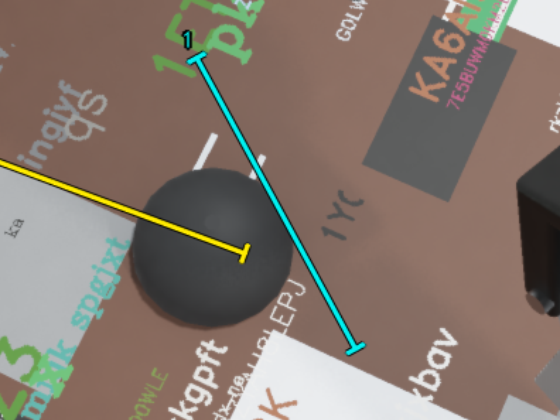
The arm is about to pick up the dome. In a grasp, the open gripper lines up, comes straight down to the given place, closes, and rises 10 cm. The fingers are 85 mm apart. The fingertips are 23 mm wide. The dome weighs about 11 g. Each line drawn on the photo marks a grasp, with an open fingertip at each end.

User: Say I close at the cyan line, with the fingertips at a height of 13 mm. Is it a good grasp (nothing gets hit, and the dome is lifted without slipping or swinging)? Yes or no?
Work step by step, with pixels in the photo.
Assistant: Open fingertips: (196, 58) and (355, 348)
Way in: clear.
The fingers overlap it by 6 mm from their tips.
They meet a corner or a slope.
That's too steep for friction to hold.
Answer: No
